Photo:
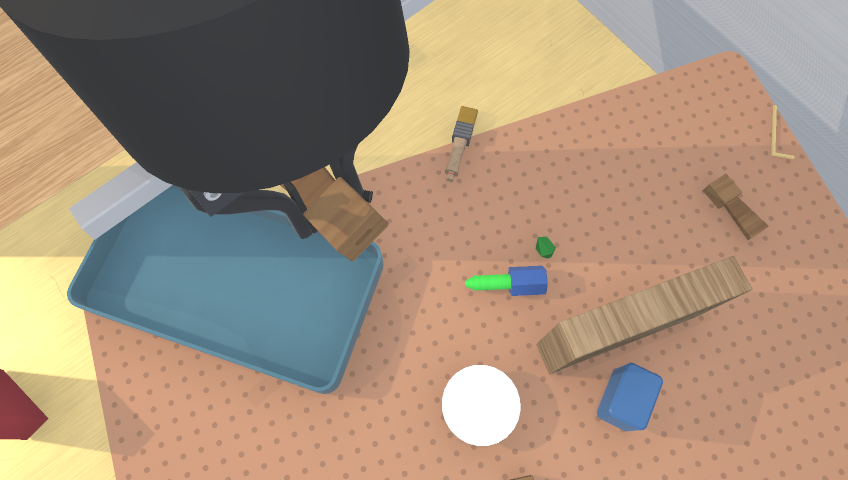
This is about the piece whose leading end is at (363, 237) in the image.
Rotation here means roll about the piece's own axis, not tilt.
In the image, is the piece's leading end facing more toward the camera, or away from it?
toward
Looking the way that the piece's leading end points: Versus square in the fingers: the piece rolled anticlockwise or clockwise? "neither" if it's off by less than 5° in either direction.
clockwise
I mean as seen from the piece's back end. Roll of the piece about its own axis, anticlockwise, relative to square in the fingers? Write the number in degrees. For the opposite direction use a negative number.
-14
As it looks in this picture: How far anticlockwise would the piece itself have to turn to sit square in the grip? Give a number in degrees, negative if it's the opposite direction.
-14
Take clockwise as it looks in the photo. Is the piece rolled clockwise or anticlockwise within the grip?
anticlockwise
